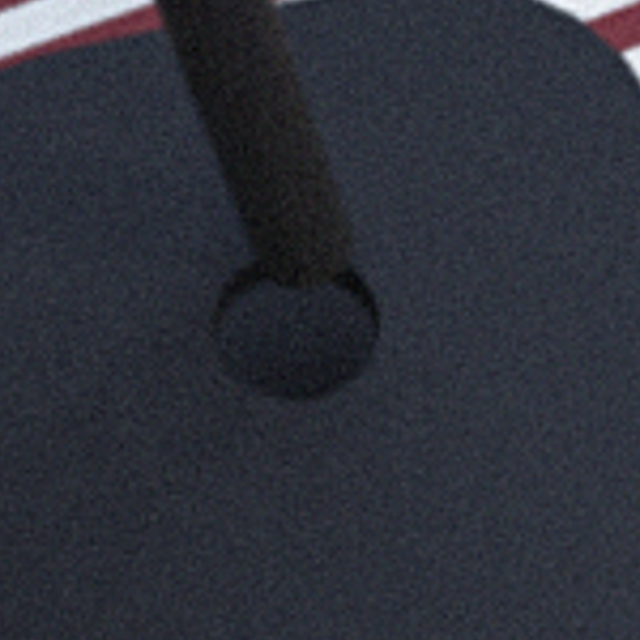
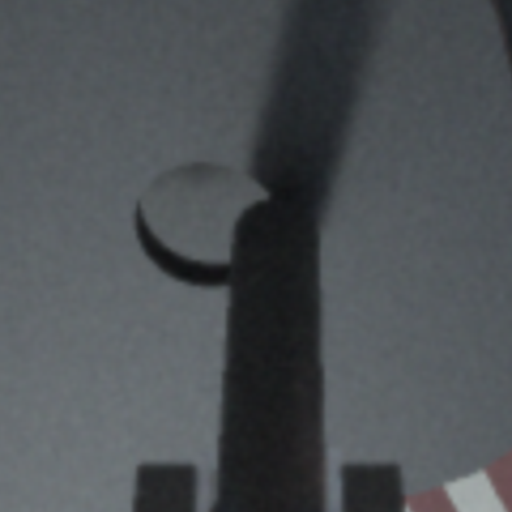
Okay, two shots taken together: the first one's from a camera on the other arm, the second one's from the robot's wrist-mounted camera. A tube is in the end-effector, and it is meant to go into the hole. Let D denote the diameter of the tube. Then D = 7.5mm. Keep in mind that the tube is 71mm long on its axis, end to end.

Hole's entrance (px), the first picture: [295, 323]
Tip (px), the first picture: [304, 247]
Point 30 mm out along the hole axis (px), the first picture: [289, 97]
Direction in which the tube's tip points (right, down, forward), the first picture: [0.19, 0.67, 0.72]
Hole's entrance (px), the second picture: [207, 226]
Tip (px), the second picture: [275, 239]
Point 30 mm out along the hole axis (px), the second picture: [169, 436]
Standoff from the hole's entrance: 0.9 mm
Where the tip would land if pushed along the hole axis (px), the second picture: [276, 233]
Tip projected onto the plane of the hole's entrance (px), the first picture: [304, 253]
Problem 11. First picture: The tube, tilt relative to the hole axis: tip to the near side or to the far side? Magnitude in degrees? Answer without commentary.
Near side, 4 degrees
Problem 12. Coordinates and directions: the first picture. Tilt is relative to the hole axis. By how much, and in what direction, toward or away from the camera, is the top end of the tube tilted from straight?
4° away from the camera
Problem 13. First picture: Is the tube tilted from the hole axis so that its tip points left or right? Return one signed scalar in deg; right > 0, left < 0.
11
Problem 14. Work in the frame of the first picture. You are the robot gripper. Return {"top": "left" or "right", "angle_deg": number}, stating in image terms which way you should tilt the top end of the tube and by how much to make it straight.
{"top": "right", "angle_deg": 11}
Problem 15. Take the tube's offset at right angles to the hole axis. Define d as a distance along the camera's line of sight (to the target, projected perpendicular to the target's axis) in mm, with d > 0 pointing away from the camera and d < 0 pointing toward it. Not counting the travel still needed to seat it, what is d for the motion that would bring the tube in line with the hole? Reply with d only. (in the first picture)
-5.9
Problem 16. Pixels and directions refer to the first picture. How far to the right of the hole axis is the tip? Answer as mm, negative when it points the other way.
0.8
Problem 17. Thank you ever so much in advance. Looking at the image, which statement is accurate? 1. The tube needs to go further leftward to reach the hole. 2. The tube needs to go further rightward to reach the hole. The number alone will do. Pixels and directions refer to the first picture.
1
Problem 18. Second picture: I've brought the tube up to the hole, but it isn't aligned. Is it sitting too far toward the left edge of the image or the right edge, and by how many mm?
The right edge, 5.9 mm
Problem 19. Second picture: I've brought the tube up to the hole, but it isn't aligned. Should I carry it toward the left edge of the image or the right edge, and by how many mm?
The left edge, 5.9 mm
